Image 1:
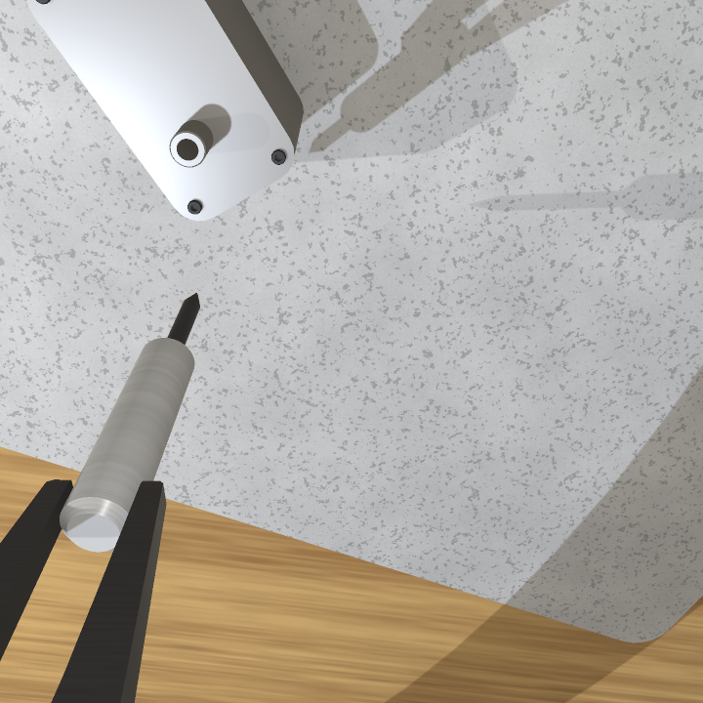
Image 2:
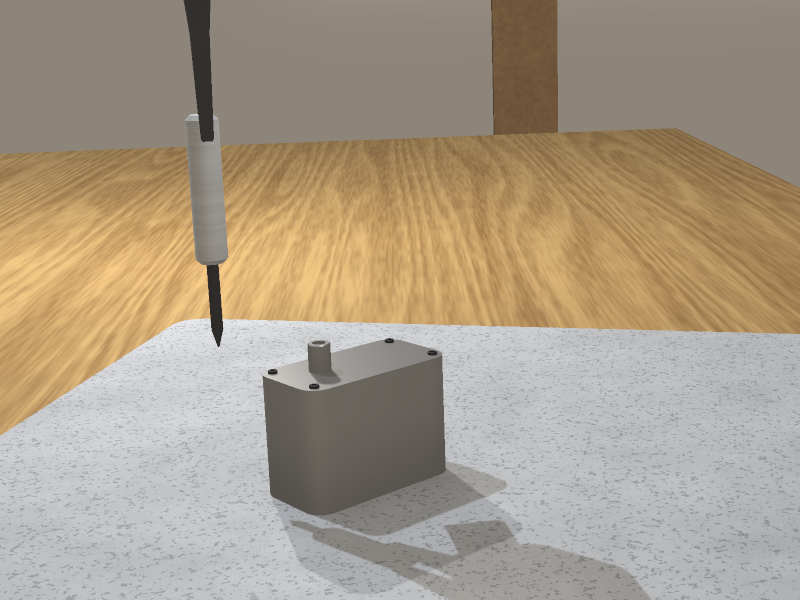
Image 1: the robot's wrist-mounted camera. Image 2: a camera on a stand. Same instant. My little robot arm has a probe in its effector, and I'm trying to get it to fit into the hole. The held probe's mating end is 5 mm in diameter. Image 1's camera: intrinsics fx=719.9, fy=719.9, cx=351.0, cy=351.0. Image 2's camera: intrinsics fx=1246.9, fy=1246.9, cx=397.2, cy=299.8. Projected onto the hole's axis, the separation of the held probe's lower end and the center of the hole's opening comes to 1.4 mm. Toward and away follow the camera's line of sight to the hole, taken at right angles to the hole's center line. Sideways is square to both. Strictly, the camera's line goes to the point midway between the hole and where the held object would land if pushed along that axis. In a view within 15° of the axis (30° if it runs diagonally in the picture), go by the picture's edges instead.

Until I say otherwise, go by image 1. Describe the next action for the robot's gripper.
Move the probe 19.6 mm left and 37.1 mm closer to the camera. Then push it straight in.
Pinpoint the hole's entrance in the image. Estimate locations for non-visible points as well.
x=187, y=149
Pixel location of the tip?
x=196, y=293
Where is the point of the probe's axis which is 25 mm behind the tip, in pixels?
x=178, y=335
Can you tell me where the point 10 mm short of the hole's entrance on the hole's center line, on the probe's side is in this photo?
x=180, y=160
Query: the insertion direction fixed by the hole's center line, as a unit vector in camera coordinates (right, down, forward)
[-0.01, -0.51, 0.86]
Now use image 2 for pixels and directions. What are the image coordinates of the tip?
x=218, y=346
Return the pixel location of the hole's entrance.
x=318, y=342
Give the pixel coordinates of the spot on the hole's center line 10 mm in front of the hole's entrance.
x=317, y=319
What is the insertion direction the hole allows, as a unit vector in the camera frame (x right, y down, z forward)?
[0.04, 0.97, 0.24]
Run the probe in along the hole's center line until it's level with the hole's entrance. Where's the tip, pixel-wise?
x=218, y=350
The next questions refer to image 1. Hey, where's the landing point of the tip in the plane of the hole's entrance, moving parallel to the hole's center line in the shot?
x=197, y=291
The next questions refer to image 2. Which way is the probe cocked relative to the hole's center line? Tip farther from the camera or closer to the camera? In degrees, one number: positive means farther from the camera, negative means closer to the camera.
-1
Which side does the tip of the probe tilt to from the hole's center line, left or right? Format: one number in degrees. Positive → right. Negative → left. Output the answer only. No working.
0
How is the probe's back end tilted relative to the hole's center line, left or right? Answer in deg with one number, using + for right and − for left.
0
